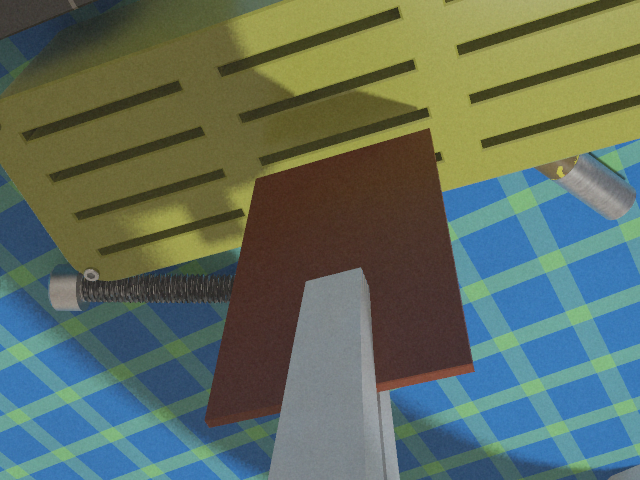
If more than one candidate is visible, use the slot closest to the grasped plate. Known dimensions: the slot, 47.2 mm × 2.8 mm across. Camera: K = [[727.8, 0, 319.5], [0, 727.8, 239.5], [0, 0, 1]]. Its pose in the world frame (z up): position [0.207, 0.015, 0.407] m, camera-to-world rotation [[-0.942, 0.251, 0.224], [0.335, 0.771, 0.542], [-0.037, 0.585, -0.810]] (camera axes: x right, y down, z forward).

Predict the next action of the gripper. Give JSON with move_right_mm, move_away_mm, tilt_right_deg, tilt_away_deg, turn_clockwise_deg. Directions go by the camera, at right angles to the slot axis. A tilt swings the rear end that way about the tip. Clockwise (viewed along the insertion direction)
{"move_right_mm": 0.0, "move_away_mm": 0.1, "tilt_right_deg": 0, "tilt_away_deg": 0, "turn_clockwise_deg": 0}
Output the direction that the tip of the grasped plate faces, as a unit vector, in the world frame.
[0.00, 0.00, -1.00]
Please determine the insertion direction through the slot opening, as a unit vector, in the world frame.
[0.00, 0.00, -1.00]
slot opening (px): (342, 138)
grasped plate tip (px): (341, 156)
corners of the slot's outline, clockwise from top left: (258, 158), (427, 108), (430, 117), (262, 167)
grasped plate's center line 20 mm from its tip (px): (340, 199)
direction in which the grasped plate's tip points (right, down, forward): [0.04, -0.59, 0.81]
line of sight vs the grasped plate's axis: 29 deg
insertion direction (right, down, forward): [0.04, -0.58, 0.81]
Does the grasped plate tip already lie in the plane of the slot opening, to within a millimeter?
no
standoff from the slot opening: 10.1 mm
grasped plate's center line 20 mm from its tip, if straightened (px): (340, 199)
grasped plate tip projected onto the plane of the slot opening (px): (341, 138)
